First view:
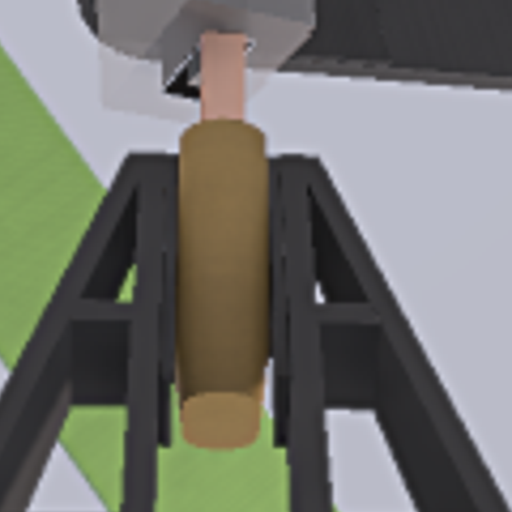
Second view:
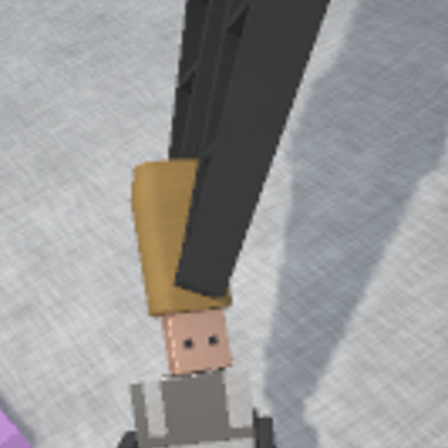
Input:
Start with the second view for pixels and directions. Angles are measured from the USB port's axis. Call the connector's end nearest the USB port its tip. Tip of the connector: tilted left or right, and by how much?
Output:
Right by 2.1°

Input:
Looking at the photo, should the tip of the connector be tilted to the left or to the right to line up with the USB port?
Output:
To the left.

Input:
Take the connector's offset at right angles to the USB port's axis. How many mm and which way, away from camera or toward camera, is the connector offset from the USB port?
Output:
1 mm toward the camera.

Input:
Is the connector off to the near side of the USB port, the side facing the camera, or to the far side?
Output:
near

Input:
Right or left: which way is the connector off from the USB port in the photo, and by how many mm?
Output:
Right, 2 mm

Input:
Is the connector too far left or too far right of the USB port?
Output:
right

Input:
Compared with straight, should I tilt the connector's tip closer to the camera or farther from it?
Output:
Farther from the camera.

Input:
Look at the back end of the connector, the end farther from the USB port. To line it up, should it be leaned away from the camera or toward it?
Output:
Toward it
